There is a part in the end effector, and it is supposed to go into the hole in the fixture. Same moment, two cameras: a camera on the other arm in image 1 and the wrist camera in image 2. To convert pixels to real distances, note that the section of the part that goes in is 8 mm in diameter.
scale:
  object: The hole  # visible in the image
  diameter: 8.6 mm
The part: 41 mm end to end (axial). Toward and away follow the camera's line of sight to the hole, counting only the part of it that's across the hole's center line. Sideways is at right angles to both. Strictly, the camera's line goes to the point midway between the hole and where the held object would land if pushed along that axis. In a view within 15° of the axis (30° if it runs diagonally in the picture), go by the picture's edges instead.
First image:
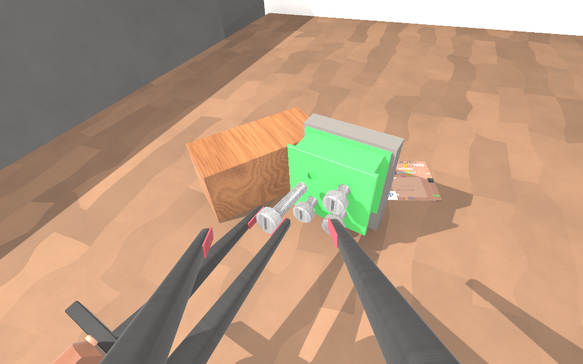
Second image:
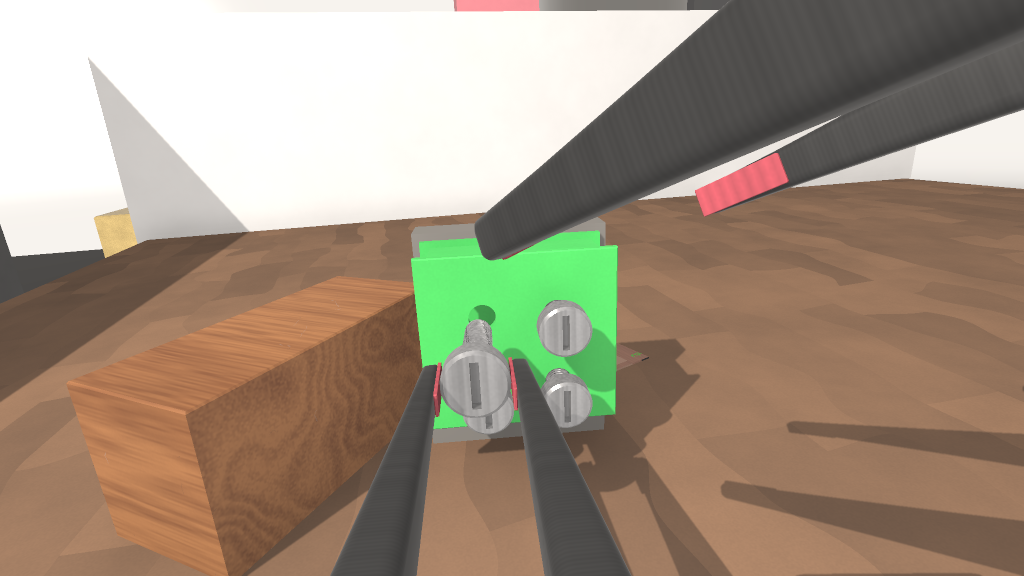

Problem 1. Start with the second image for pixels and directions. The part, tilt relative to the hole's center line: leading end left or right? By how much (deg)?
Right, 1°
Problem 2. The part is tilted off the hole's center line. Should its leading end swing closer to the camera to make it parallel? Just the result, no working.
Yes
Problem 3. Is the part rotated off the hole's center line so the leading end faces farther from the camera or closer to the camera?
Farther
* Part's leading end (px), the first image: (302, 186)
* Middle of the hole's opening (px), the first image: (313, 177)
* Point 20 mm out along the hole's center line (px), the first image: (297, 195)
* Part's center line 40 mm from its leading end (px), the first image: (266, 223)
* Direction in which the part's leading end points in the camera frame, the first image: [0.55, -0.52, 0.65]
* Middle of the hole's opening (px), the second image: (482, 318)
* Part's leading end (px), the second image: (478, 332)
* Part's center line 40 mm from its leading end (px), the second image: (475, 385)
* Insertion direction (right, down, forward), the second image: [-0.07, -0.29, 0.95]
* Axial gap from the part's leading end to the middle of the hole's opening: 11.4 mm
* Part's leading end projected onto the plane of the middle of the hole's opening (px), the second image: (477, 318)
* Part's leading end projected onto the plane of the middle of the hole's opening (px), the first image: (311, 176)
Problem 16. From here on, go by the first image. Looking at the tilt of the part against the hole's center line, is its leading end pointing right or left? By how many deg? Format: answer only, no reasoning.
Right, 4°
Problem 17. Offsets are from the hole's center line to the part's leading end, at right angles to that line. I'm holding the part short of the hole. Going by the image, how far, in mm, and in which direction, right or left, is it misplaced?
1.2 mm, left
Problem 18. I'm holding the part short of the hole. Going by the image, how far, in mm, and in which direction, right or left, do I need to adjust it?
1.2 mm, right
